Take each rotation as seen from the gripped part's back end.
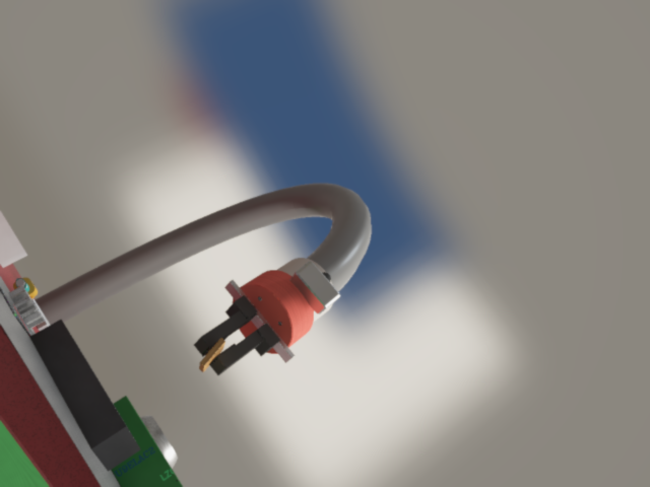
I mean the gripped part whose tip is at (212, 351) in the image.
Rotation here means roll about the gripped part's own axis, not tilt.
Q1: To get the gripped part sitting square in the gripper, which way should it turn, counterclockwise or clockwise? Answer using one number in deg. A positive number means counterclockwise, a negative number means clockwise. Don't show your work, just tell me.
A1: 11.1
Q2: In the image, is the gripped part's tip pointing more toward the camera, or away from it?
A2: toward
